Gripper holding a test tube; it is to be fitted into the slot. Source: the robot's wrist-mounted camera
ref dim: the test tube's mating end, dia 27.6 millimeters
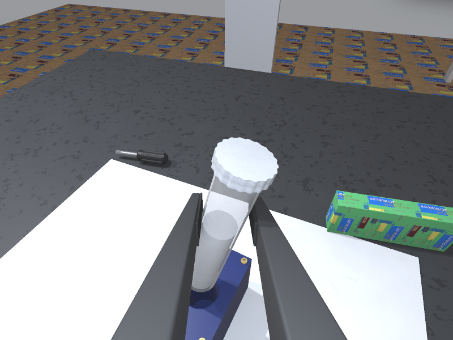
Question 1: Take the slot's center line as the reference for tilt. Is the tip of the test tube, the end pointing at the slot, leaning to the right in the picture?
No
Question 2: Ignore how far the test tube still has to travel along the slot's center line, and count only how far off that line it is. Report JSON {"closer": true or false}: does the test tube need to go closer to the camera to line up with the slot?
{"closer": true}
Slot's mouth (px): (200, 289)
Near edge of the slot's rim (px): (203, 307)
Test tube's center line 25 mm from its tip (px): (206, 260)
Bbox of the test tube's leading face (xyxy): [185, 261, 214, 290]
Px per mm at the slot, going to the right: 1.2
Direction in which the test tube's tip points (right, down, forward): [-0.24, 0.72, 0.65]
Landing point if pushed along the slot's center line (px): (201, 285)
